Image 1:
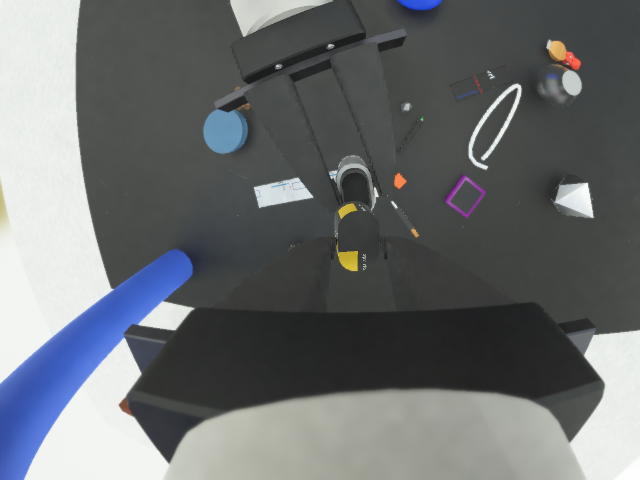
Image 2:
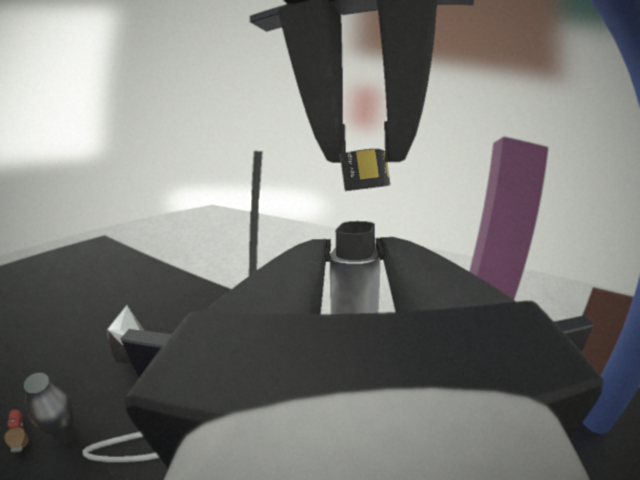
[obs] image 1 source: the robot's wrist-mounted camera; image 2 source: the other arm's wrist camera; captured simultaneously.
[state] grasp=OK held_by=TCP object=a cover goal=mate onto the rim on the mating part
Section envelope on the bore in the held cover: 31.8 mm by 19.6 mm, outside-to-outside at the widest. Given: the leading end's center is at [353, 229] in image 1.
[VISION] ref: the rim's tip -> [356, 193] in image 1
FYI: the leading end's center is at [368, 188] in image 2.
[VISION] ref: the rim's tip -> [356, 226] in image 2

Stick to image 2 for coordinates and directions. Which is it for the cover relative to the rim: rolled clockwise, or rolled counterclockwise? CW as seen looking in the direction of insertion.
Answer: clockwise

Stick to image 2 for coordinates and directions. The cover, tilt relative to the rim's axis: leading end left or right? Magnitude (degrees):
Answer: 7 degrees right

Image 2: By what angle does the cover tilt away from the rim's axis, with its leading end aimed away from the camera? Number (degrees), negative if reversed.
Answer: -5

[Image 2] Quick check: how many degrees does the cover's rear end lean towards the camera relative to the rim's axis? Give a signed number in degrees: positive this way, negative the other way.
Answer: -5

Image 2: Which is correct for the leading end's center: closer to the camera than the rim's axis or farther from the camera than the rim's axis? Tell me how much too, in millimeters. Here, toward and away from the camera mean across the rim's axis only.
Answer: 16.3 mm farther

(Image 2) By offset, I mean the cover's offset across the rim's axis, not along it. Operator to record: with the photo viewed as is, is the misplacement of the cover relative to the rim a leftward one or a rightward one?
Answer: Rightward

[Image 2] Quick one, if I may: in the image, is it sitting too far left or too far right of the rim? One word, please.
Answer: right
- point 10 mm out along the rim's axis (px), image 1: [356, 196]
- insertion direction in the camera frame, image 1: [0.09, -0.34, 0.94]
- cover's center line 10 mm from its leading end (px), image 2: [366, 170]
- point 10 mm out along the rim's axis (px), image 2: [355, 207]
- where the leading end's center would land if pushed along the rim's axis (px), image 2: [368, 220]
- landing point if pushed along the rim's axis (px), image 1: [352, 220]
